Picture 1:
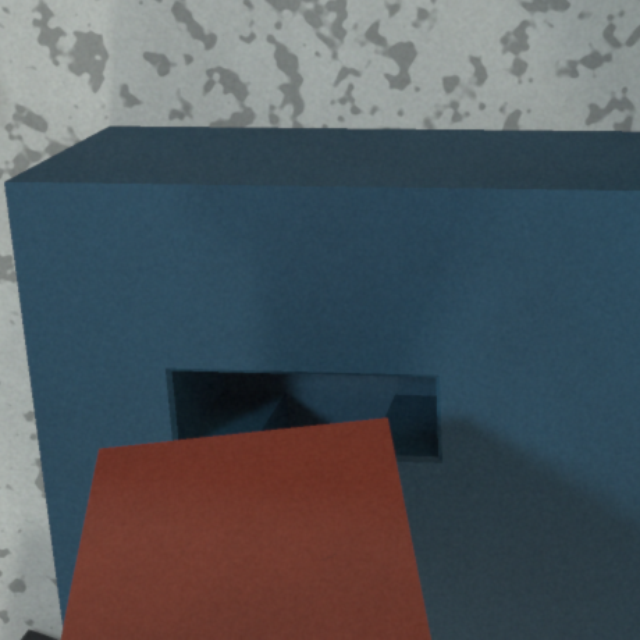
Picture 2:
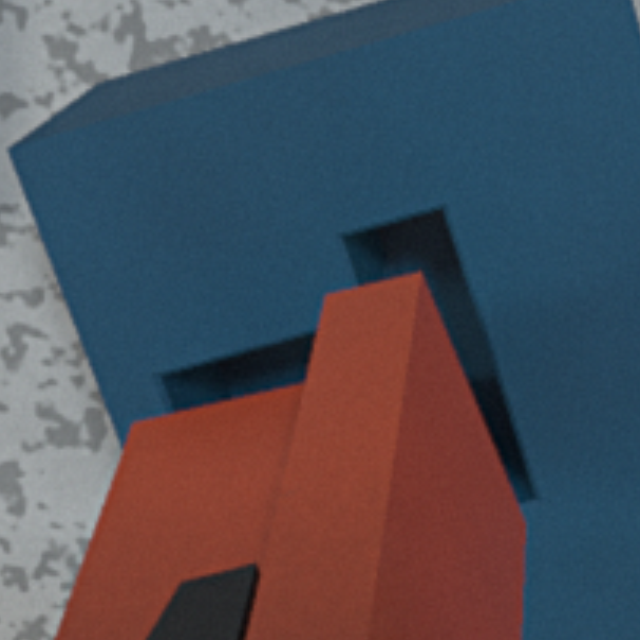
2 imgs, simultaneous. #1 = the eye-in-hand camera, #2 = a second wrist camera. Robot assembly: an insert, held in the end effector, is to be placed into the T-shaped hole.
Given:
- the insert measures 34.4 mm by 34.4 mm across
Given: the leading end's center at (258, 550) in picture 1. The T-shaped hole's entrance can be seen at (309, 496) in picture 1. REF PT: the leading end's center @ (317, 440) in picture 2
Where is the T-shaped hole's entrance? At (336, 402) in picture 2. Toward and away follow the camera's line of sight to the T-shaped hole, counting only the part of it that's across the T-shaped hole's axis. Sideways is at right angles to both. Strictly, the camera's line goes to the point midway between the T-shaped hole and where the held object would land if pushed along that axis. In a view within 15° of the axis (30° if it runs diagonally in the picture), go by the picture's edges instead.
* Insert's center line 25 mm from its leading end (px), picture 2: (275, 636)
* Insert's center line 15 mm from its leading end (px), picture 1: (259, 628)
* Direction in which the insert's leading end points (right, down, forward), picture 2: [-0.01, -0.50, 0.87]
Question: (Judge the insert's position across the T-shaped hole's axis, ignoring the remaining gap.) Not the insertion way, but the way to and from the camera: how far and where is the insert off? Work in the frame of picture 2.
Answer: 2.7 mm too close to the camera
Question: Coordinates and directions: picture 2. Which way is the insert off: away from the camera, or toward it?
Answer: toward
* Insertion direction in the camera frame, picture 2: [-0.02, -0.22, 0.98]
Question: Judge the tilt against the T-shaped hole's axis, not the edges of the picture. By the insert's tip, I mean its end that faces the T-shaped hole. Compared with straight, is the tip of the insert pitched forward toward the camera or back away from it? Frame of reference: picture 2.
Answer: The tip is pitched forward toward the camera.
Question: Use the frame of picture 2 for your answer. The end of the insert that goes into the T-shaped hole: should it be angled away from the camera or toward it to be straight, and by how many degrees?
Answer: Away from the camera, 17°
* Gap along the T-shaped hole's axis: 15.7 mm
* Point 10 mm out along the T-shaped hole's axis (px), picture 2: (323, 441)
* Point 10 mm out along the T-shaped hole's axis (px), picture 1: (290, 534)
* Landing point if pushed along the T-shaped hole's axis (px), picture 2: (338, 379)
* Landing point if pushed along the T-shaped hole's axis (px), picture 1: (290, 489)
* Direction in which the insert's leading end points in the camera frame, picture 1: [-0.20, -0.37, 0.91]
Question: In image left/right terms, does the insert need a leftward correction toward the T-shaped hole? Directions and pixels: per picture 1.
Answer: No
